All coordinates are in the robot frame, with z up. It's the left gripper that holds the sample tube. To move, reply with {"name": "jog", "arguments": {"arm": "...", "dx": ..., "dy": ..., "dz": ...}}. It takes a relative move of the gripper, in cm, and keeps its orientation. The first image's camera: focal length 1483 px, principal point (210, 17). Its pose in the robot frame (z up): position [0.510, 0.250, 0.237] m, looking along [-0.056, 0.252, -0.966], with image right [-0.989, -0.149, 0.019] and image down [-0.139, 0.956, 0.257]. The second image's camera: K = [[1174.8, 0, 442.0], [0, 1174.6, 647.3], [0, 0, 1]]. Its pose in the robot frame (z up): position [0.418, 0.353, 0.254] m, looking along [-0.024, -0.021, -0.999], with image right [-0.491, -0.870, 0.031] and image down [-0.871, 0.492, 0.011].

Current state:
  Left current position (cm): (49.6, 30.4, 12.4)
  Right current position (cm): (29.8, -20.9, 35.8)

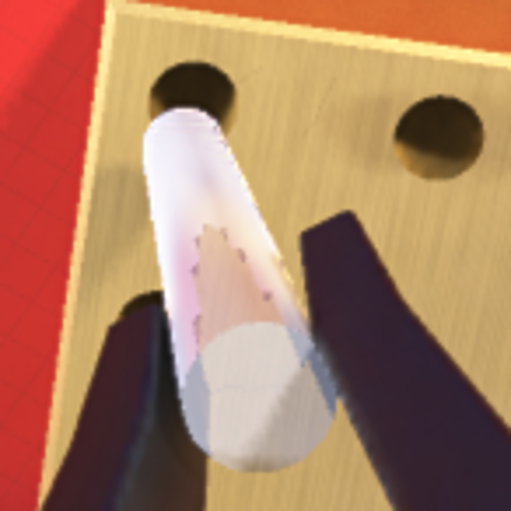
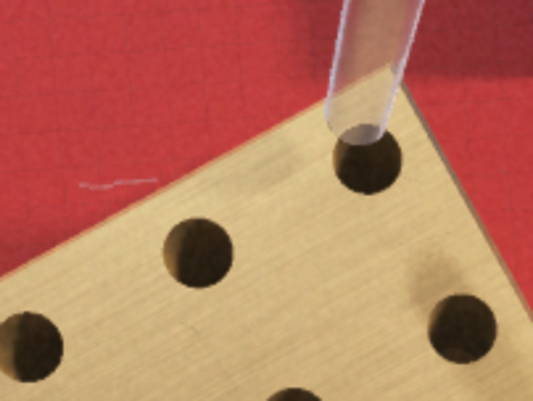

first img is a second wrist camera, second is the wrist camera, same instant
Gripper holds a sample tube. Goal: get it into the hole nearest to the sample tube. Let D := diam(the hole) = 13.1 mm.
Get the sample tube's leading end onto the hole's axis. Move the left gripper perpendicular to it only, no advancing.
{"name": "jog", "arguments": {"arm": "left", "dx": -0.1, "dy": -0.1, "dz": 0.0}}

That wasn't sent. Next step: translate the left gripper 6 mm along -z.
{"name": "jog", "arguments": {"arm": "left", "dx": 0.0, "dy": 0.0, "dz": -0.6}}
